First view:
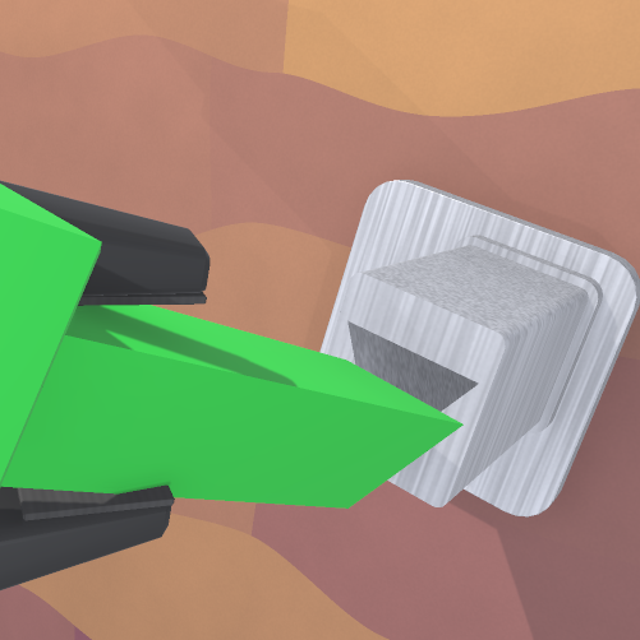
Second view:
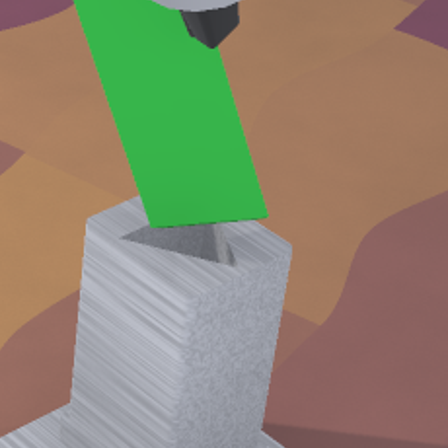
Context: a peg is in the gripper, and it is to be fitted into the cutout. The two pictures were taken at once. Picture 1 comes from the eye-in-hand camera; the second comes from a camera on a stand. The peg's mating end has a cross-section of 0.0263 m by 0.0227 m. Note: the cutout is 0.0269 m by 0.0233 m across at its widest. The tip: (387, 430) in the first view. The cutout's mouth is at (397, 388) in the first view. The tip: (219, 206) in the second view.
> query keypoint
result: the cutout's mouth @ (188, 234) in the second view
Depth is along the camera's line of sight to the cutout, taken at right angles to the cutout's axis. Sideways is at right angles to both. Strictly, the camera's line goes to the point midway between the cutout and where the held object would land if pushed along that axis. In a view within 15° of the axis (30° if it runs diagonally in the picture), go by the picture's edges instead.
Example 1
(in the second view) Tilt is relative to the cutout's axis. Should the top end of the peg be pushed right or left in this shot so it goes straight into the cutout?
Right.

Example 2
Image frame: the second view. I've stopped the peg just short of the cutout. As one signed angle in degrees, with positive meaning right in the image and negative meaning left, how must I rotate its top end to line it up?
21°

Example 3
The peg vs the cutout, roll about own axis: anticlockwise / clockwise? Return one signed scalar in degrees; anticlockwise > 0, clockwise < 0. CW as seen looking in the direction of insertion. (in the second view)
+2

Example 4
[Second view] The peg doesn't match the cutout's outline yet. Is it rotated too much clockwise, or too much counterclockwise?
It's rotated too much counterclockwise.

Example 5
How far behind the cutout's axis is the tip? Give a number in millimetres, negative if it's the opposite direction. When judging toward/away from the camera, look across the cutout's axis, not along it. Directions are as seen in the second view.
-0.3

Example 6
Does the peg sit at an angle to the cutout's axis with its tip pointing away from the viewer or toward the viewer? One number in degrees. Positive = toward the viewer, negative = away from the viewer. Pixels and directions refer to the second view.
0
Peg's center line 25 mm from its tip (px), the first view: (299, 414)
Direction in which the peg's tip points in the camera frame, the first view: [0.65, 0.24, 0.72]
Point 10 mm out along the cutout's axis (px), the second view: (193, 195)
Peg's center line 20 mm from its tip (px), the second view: (194, 127)
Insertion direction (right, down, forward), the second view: [-0.02, 0.78, 0.62]
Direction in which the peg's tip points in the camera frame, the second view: [0.34, 0.78, 0.53]
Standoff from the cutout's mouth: 8.2 mm
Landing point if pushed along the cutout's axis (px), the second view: (214, 238)
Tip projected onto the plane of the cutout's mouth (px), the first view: (407, 418)

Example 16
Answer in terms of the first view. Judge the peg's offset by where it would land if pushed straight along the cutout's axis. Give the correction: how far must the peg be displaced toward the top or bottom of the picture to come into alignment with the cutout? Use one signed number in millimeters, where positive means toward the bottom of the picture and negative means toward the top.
-5.4 mm

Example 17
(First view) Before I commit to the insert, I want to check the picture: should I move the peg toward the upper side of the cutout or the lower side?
Move it toward the upper side in the picture.
